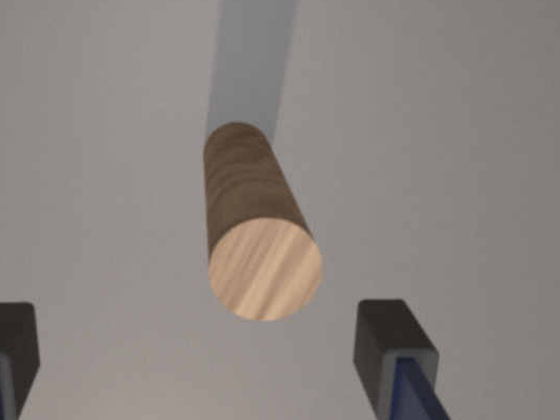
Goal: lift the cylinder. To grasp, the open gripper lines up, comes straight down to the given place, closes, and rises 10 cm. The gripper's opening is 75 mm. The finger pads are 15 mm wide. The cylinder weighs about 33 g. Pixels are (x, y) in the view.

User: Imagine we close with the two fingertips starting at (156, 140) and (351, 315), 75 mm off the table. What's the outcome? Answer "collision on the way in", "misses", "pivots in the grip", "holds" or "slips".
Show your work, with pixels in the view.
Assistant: Way in: clear.
The fingers overlap it by 24 mm from their tips.
Width at the pads: 26 mm
Once gripped, the pads press on it head-on.
Weight: about 33 g
Center of mass: (247, 198), 0 mm horizontally from the middle of where it's gripped
The pads can hold that.
Answer: holds
